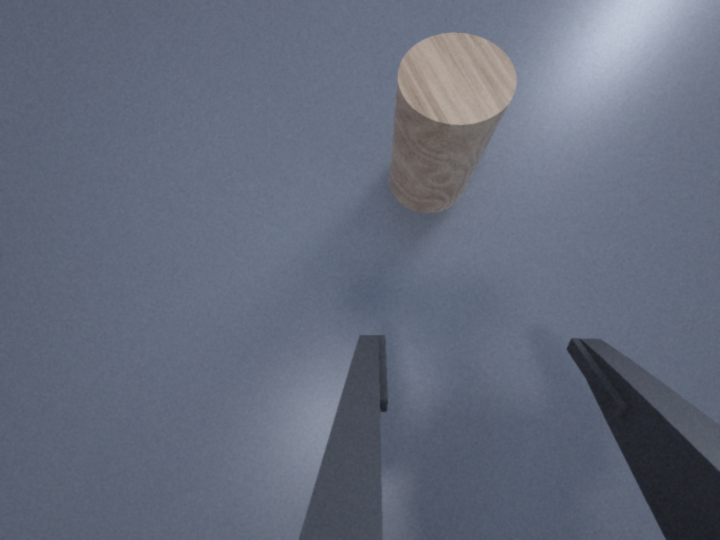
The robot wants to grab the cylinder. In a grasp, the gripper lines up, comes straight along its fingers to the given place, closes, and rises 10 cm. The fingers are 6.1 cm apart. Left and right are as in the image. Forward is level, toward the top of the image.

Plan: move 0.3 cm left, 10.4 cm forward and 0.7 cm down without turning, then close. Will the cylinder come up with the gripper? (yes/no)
yes
